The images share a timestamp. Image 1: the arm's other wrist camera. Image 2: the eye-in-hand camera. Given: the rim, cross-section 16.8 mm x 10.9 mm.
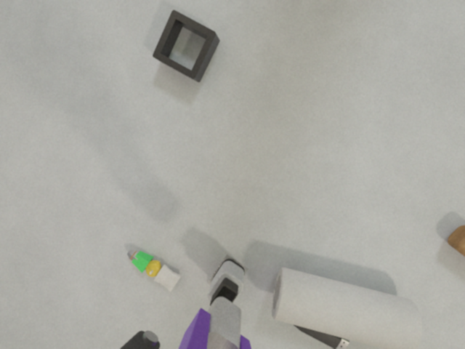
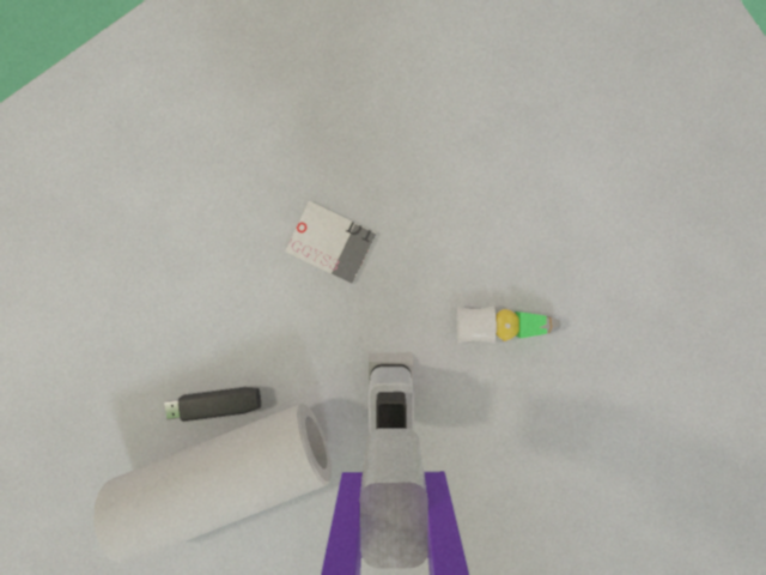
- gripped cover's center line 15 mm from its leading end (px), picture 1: (216, 336)
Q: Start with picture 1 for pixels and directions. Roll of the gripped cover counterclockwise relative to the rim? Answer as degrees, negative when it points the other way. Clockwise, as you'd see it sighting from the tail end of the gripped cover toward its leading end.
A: 0
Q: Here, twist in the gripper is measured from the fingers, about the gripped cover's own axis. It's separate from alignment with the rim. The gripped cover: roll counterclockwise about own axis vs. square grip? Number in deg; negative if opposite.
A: 0
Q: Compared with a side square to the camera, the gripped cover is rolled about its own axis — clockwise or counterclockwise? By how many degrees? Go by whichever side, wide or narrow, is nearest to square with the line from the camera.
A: 22° clockwise
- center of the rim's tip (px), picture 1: (223, 299)
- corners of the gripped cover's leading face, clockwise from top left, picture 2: (365, 428), (419, 428), (419, 496), (367, 497)
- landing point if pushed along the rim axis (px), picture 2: (392, 428)
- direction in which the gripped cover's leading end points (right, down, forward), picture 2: [0.01, -0.12, 0.99]
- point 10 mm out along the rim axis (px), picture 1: (222, 307)
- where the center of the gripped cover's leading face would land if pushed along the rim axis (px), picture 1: (224, 296)
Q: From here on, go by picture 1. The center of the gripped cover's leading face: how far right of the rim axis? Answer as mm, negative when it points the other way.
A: +0.3
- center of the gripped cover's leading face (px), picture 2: (393, 463)
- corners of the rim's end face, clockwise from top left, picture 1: (223, 283), (238, 293), (223, 315), (208, 305)
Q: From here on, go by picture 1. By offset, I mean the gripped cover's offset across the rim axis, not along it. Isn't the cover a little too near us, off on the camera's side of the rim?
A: Yes
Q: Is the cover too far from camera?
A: No
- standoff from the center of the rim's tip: 24.6 mm
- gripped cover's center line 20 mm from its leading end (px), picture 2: (393, 500)
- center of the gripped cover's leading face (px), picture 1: (220, 319)
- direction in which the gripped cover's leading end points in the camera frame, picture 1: [0.07, -0.05, 1.00]
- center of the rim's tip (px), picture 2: (391, 424)
